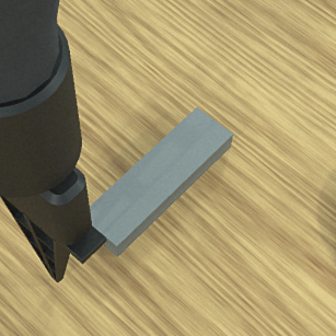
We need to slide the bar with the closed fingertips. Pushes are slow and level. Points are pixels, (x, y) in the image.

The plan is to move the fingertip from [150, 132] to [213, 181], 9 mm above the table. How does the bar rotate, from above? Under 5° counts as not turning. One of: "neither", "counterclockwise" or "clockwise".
clockwise
